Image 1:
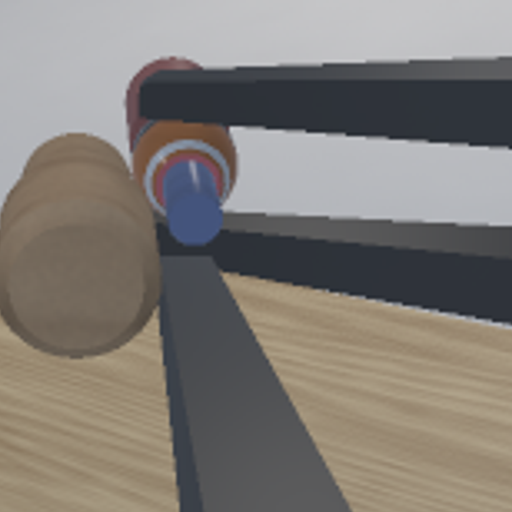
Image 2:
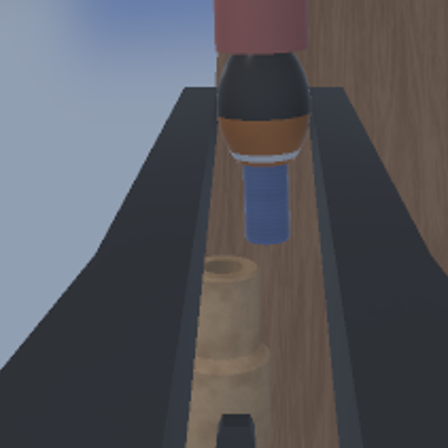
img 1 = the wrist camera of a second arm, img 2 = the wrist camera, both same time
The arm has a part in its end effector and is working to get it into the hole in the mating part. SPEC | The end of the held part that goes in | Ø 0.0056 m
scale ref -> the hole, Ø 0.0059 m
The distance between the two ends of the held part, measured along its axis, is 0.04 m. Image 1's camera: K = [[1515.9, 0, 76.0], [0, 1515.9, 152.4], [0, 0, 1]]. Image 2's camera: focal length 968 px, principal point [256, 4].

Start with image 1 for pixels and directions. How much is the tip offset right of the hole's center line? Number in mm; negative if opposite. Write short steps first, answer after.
Tip at [195, 220], hole at [76, 185]
Gap along the axis ≈ 7.7 mm
Pushed straight in, it lands at [201, 247]
Its miss has a component of 117.0 px right
Scale that way ≈ 10.56 px/mm
Offset = 117.0 / 10.56 = 11.1 mm
Answer: 11.1
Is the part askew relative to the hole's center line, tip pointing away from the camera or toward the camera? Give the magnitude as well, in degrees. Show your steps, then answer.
Tip at [195, 220]
30 mm back along its center line: [176, 126]
If it were straight, that would be at [176, 134]
The difference has a component of 8.0 px toward the camera
At about 8.05 px/mm, that's 8.0 / 8.05 = 1.0 mm
Its tail end leans asin(1.0 / 30) = 2° that way, so its tip points away from the camera
Answer: Away, 2 degrees
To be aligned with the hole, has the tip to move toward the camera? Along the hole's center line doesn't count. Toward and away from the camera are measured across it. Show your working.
Image 1: tip at [195, 220], hole at [76, 185]
Image 2: tip at [267, 238], hole at [222, 266]
Let g be the gap along the axis, d the offset away from image 1's camera, and s the offset to the right in image 1
s ≈ 11.1 mm
In image 1 it looks -3.5 mm out along the axis: 0.32 g - 0.94 d + 0.12 s = -3.5
In image 2 it looks 3.4 mm out along the axis: 0.95 g - 0.05 d - 0.31 s = 3.4
Solving: g = 7.6 mm, d = 7.7 mm
Answer: Yes
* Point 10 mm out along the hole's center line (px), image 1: [76, 153]
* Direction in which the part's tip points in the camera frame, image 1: [0.00, 0.33, -0.94]
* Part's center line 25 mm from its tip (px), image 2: [261, 41]
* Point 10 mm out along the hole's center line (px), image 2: [222, 195]
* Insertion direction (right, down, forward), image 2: [0.00, 1.00, 0.06]
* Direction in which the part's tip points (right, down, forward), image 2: [0.03, 1.00, 0.06]
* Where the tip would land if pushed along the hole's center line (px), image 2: [267, 297]
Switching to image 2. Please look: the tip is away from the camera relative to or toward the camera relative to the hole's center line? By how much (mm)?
Toward, 12.1 mm
